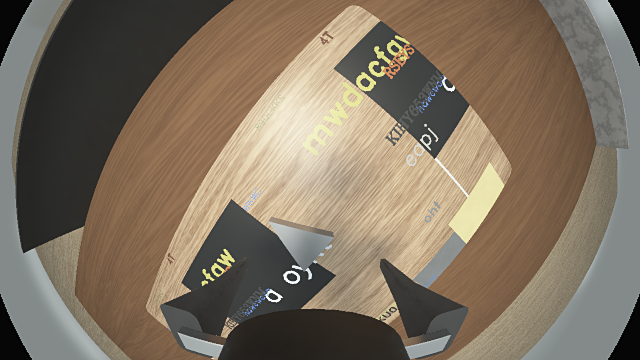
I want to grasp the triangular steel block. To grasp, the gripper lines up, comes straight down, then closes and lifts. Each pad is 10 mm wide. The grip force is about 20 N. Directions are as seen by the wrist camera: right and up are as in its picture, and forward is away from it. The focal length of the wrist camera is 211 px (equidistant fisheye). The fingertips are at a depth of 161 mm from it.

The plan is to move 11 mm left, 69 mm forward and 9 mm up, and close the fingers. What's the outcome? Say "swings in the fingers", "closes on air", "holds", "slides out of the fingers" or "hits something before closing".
holds
